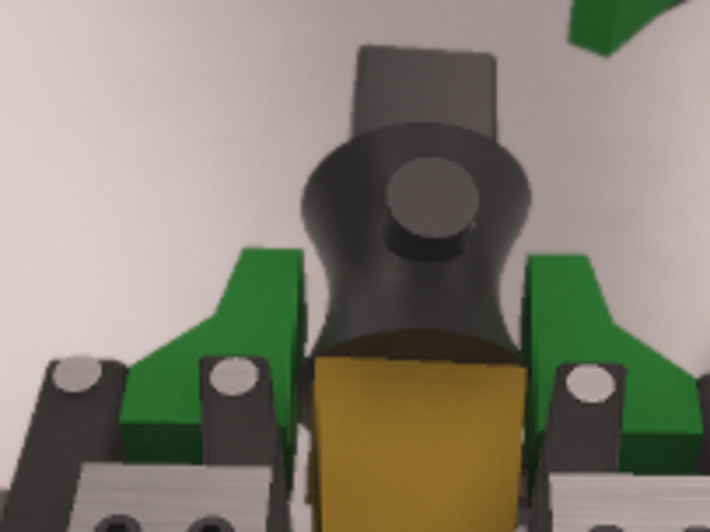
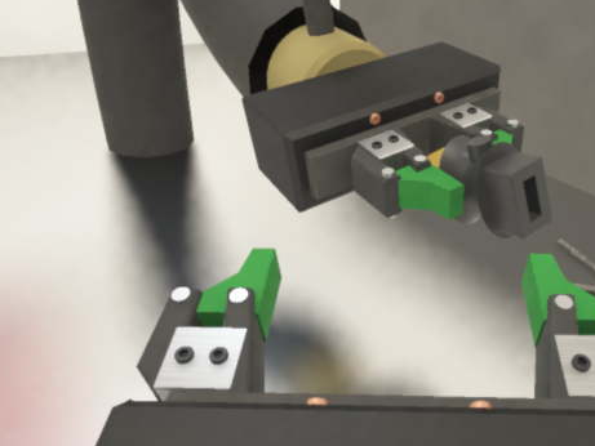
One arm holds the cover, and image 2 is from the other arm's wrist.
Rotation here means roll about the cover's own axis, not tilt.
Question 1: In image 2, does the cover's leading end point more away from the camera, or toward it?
Toward
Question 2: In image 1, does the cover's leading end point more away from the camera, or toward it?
Away
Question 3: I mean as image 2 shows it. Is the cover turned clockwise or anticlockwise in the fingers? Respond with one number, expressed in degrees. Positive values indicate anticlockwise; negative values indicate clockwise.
5
